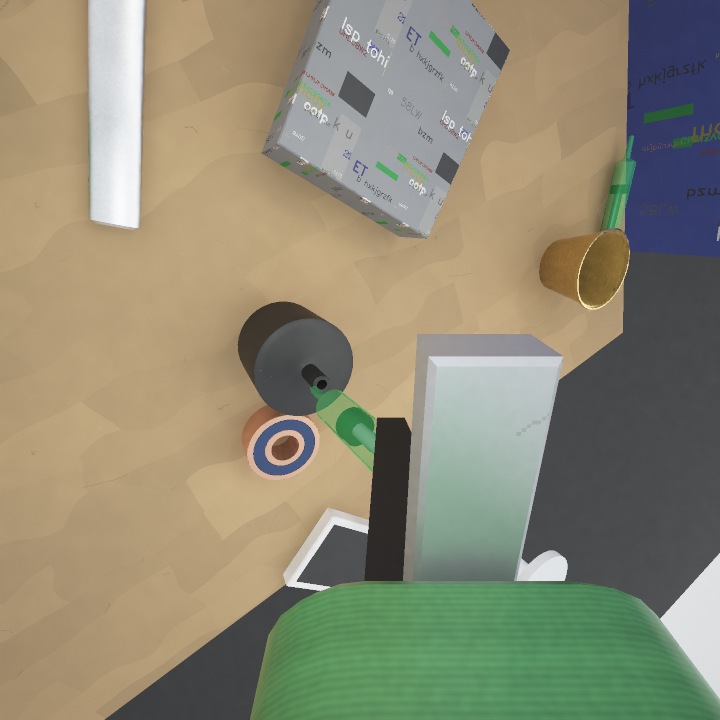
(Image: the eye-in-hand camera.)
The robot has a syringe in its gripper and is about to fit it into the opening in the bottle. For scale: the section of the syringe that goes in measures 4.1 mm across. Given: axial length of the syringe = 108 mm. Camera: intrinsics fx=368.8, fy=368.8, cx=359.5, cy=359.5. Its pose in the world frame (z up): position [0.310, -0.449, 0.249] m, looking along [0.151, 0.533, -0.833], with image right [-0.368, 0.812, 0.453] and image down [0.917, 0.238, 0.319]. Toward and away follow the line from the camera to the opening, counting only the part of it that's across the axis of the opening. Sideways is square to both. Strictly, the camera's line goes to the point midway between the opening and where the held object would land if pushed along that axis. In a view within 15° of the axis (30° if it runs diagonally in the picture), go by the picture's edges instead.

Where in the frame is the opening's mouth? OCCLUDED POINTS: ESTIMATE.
[321, 384]
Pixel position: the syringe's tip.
[313, 389]
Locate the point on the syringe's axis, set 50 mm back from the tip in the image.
[375, 445]
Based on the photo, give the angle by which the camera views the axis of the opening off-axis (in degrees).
31.6 degrees
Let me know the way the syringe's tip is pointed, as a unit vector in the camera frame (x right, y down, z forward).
[-0.50, -0.29, 0.82]
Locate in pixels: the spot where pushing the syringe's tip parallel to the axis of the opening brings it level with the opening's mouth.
[312, 388]
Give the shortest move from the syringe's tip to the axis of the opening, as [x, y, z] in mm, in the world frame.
[-2.5, 3.5, 0.0]
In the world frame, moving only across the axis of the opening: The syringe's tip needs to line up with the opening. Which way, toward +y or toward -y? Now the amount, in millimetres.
+y, 3.5 mm
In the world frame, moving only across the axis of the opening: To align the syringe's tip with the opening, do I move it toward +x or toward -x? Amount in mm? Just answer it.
-x, 2.5 mm
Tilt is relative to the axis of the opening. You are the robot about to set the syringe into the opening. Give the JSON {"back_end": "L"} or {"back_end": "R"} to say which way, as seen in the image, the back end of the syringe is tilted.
{"back_end": "R"}
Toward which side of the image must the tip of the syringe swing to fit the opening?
Right
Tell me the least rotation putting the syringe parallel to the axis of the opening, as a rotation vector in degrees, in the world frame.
[2, 2, 0]
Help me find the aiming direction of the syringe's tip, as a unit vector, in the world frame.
[0.04, -0.03, -1.00]
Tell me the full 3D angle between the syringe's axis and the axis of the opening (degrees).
3.1 degrees
